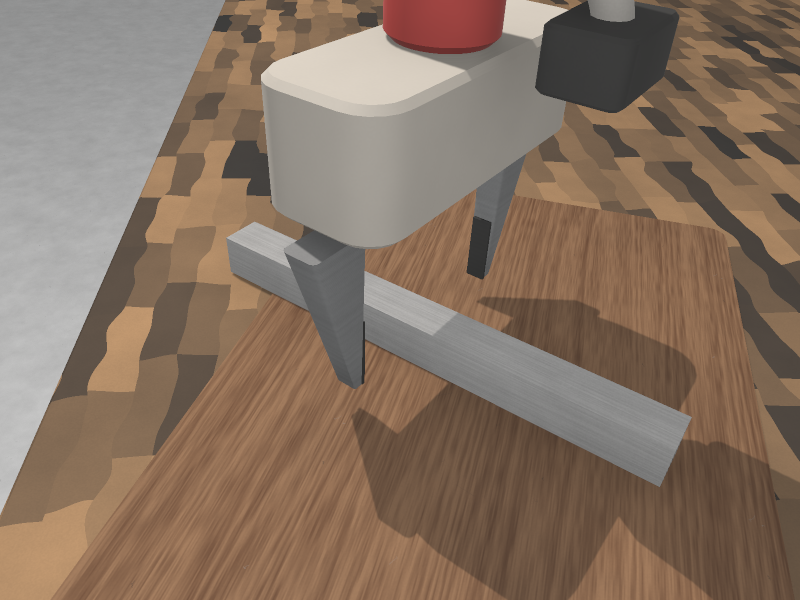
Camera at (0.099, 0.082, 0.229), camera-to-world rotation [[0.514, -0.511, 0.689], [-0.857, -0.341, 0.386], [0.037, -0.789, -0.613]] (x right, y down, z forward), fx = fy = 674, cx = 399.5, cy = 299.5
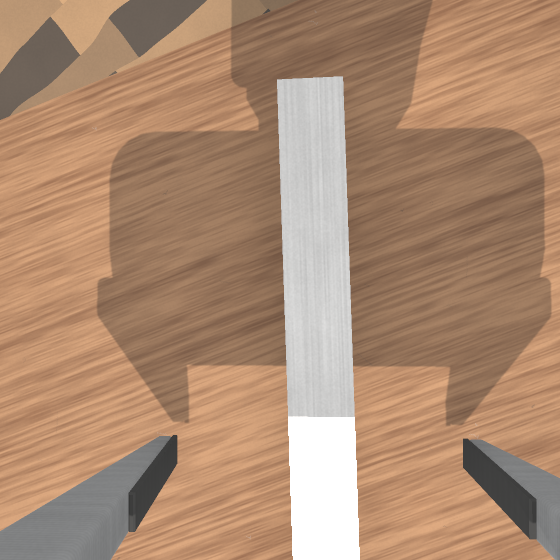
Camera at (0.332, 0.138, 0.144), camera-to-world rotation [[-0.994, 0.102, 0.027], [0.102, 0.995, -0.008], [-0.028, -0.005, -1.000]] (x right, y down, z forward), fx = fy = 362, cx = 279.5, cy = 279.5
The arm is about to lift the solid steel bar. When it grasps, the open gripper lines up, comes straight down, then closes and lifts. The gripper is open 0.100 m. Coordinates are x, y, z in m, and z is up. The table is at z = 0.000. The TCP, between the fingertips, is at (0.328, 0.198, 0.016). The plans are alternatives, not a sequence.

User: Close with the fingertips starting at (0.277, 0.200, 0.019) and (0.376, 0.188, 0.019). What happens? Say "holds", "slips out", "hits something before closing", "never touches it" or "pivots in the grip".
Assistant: holds

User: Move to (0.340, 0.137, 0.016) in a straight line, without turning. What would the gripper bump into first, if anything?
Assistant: Nothing

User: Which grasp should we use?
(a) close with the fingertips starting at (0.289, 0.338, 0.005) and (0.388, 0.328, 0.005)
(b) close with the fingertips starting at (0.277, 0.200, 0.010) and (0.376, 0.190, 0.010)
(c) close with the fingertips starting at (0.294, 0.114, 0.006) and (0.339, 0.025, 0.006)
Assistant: (b)

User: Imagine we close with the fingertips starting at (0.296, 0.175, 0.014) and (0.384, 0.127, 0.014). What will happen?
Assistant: It swings in the fingers, since they grip too far from its center of mass.

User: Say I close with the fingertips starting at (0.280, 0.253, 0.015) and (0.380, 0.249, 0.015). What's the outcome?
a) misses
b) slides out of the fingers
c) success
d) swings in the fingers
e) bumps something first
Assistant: d

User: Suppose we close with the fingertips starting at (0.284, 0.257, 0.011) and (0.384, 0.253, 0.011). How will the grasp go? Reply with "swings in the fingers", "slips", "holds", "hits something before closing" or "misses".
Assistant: swings in the fingers

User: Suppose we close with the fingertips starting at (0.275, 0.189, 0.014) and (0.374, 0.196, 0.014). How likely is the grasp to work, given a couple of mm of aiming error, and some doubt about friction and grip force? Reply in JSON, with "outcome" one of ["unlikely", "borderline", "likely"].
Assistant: {"outcome": "likely"}

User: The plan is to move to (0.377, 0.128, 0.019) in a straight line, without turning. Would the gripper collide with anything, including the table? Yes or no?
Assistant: Yes

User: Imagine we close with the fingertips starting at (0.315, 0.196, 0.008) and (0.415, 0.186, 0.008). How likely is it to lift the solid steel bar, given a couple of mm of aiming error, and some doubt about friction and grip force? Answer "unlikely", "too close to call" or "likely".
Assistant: too close to call
